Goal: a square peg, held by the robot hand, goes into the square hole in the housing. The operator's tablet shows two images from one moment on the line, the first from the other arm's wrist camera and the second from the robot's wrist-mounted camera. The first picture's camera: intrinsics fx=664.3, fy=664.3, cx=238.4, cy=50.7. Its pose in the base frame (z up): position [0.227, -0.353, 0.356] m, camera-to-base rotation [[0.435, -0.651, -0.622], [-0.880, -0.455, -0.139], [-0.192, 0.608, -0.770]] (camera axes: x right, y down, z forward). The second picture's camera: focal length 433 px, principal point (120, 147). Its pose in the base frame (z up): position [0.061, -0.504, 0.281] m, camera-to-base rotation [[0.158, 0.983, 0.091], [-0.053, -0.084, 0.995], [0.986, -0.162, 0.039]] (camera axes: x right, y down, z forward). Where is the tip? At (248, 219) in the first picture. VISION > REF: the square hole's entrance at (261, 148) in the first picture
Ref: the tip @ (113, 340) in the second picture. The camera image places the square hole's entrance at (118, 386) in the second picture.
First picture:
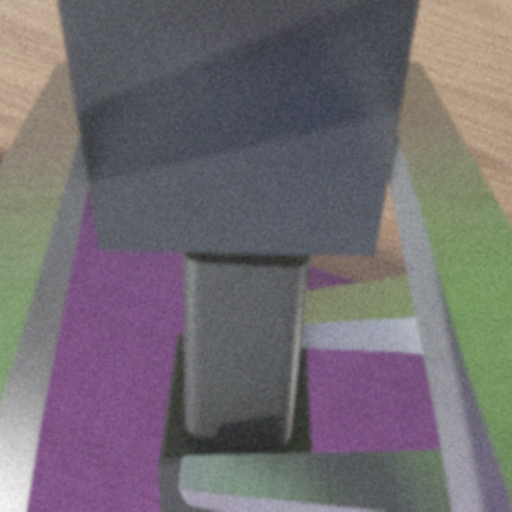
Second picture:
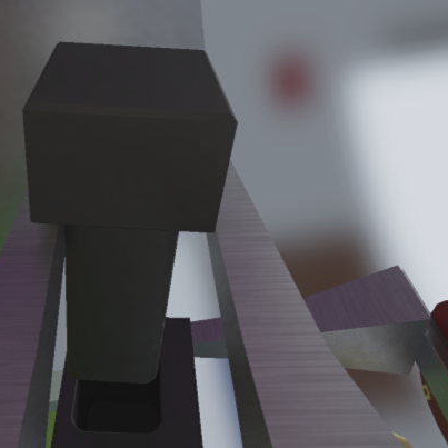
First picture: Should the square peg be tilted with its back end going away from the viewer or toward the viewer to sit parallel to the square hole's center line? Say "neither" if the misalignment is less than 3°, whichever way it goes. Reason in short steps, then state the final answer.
Tip at (248, 219)
50 mm back along its center line: (239, 381)
If it were straight, that would be at (245, 363)
The difference has a component of 17.9 px toward the viewer
At about 4.07 px/mm, that's 17.9 / 4.07 = 4.4 mm
Its back end leans asin(4.4 / 50) = 5° that way, so its tip points away from the viewer
Answer: Away

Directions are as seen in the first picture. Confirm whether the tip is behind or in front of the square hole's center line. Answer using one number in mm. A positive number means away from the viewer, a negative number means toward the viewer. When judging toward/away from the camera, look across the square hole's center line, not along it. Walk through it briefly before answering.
The first picture: tip at (248, 219), square hole at (261, 148)
The second picture: tip at (113, 340), square hole at (118, 386)
Let g be the gap along the axis, d the offset away from the first picture's camera, and s the offset to the right in the first picture
s ≈ -2.3 mm
In the first picture it looks 13.9 mm out along the axis: 0.74 g - 0.67 d - 0.01 s = 13.9
In the second picture it looks -0.3 mm across the axis (right is positive): -0.99 d - 0.12 s = -0.3
Solving: g = 19.3 mm, d = 0.6 mm
Answer: 0.6

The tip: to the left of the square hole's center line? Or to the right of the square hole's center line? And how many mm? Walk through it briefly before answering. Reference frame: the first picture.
Tip at (248, 219), square hole at (261, 148)
Gap along the axis ≈ 19.2 mm
Pushed straight in, it lands at (249, 145)
Its miss has a component of 12.7 px to the left
Scale that way ≈ 5.55 px/mm
Offset = 12.7 / 5.55 = 2.3 mm
Answer: 2.3 mm left

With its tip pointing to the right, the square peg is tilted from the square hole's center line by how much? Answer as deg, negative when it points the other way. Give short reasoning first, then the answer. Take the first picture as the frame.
Tip at (248, 219)
50 mm back along its center line: (239, 381)
If it were straight, that would be at (245, 363)
The difference has a component of 5.5 px to the left
At about 4.25 px/mm, that's 5.5 / 4.25 = 1.3 mm
Its back end leans asin(1.3 / 50) = 1° that way, so its tip points to the right
Answer: 1

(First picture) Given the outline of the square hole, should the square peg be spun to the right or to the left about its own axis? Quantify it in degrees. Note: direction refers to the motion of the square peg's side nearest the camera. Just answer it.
1° right

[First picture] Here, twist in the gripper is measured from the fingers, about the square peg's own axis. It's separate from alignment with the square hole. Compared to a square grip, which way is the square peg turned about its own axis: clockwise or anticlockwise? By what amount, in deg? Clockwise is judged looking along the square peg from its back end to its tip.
1° clockwise
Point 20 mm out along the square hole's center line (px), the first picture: (259, 224)
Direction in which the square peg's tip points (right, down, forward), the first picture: [0.03, -0.88, -0.48]
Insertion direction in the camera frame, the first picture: [0.00, -0.83, -0.56]
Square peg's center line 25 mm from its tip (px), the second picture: (117, 277)
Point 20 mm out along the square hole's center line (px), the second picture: (115, 345)
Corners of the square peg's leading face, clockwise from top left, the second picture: (76, 302), (154, 307), (158, 384), (65, 378)
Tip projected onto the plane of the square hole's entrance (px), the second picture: (116, 378)
